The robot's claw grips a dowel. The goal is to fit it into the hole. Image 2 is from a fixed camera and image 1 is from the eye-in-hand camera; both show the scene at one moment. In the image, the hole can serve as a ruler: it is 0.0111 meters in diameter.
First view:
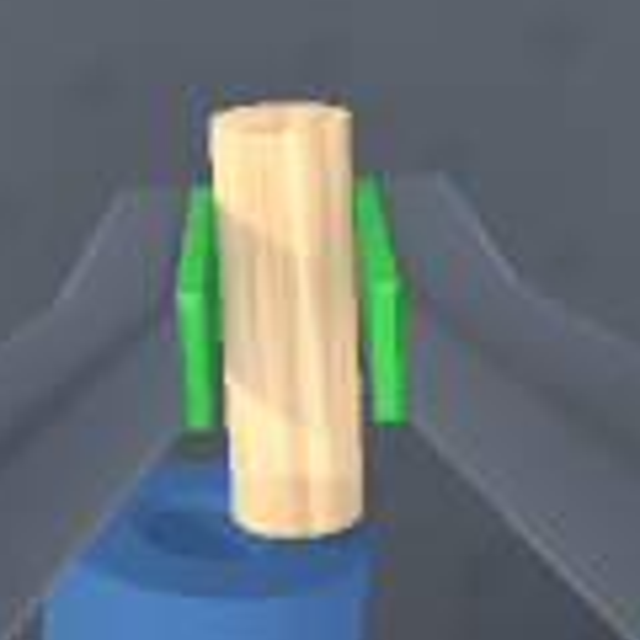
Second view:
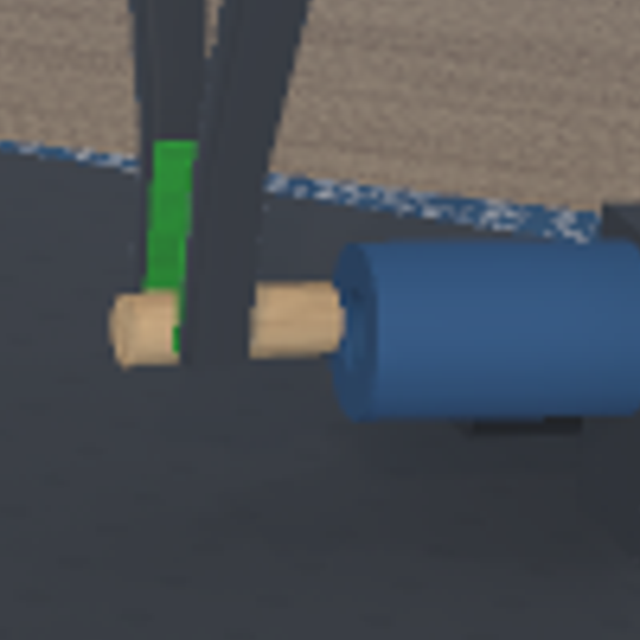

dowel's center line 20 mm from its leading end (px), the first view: [287, 278]
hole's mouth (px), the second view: [353, 331]
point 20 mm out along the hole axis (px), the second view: [224, 332]
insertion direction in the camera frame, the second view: [0.95, 0.03, 0.30]
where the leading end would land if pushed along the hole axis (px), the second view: [340, 317]
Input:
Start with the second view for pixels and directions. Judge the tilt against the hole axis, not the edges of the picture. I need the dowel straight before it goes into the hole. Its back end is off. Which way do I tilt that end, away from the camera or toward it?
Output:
Away from the camera.
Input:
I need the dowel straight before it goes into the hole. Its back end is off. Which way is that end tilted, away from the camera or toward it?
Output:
Toward the camera.
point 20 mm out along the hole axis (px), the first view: [229, 295]
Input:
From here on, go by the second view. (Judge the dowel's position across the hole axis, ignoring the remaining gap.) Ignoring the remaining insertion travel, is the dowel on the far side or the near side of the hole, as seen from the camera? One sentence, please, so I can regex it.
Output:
It is on the far side.
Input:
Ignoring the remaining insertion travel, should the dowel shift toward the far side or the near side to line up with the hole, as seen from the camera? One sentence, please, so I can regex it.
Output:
It should shift toward the near side.
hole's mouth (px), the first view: [210, 524]
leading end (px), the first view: [298, 509]
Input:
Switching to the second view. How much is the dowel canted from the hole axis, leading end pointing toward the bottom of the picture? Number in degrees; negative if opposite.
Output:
-3
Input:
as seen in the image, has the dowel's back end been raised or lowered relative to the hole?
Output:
it's been lowered.
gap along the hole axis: 2 mm
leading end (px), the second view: [327, 317]
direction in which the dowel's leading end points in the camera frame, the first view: [0.05, 0.97, 0.26]
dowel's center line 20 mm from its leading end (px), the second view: [205, 325]
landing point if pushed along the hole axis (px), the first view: [296, 530]
